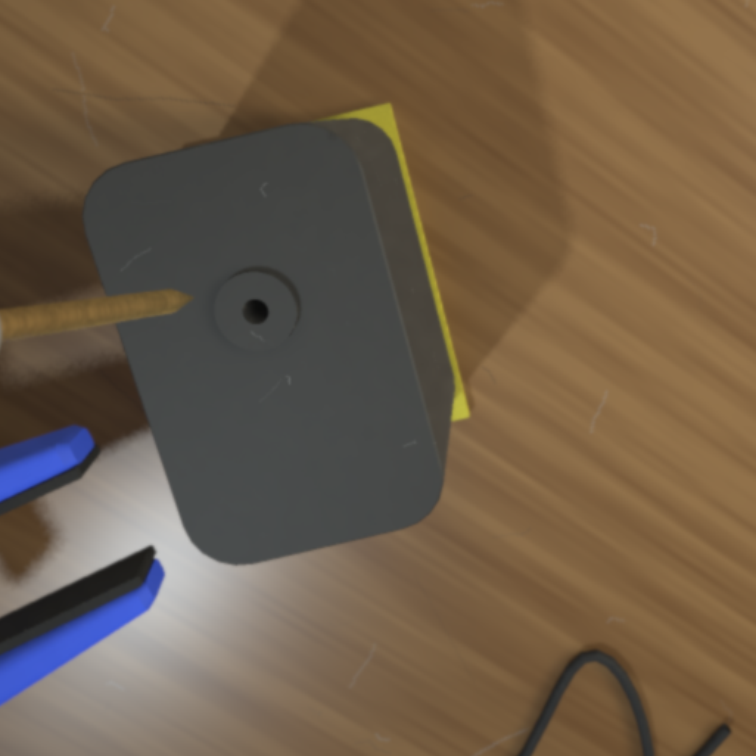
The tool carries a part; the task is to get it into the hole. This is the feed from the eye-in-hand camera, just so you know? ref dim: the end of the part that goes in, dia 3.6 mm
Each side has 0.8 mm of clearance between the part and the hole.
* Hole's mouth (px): (255, 311)
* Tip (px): (192, 297)
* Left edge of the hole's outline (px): (242, 311)
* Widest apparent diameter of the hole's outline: 27 px
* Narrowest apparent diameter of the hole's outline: 25 px
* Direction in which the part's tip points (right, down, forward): [0.20, -0.02, 0.98]
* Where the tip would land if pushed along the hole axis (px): (249, 260)
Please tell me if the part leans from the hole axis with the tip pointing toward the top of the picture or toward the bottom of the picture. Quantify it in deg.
Down, 8°
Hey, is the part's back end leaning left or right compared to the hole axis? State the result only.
Left
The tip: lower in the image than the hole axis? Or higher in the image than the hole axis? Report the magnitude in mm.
Higher, 10.2 mm
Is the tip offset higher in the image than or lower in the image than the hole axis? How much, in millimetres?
Higher, 10.2 mm
